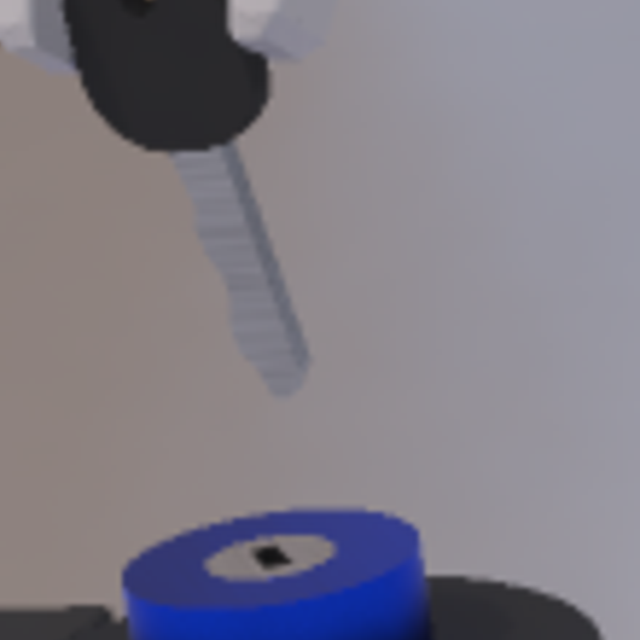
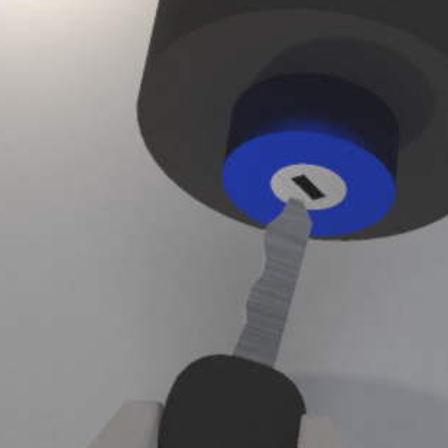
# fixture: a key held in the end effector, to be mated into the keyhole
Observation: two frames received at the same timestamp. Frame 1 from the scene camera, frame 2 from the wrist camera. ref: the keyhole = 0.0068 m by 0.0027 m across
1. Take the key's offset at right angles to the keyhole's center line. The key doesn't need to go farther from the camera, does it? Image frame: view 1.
No, it doesn't.

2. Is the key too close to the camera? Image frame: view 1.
No.
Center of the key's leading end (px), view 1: (288,393)
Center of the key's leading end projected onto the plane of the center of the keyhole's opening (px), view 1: (306,513)
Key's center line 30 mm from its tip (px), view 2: (243,389)
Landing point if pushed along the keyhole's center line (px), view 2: (302,136)
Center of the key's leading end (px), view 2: (294,201)
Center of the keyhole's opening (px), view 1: (270,557)

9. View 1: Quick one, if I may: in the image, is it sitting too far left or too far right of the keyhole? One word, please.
right

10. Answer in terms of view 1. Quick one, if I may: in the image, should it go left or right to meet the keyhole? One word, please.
left
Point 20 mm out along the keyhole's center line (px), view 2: (296,292)

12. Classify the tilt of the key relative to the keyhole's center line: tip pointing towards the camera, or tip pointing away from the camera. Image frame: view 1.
Away

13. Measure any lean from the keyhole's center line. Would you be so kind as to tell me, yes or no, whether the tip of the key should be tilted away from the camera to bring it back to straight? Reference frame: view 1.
No
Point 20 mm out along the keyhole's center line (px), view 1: (239,354)
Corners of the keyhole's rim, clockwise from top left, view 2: (290,178), (303,173), (326,196), (313,200)
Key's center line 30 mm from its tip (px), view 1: (186,106)

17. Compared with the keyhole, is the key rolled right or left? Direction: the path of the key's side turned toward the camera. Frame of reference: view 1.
Right

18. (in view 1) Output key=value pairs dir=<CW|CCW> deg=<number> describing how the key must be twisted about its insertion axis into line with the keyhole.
dir=CW deg=41
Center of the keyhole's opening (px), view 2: (308,187)

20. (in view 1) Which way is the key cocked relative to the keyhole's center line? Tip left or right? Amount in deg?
Right, 10°

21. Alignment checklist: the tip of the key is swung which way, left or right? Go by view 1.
right
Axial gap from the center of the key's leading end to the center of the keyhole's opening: 12.1 mm
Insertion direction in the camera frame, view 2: [0.07, -0.89, 0.45]

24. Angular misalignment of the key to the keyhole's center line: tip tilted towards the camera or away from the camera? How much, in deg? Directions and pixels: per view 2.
Towards, 8°
